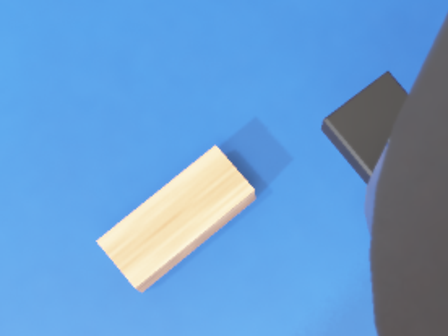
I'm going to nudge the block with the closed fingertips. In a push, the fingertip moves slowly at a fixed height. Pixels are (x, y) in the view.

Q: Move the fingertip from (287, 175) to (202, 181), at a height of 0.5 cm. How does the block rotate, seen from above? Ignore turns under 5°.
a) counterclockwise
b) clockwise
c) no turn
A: a
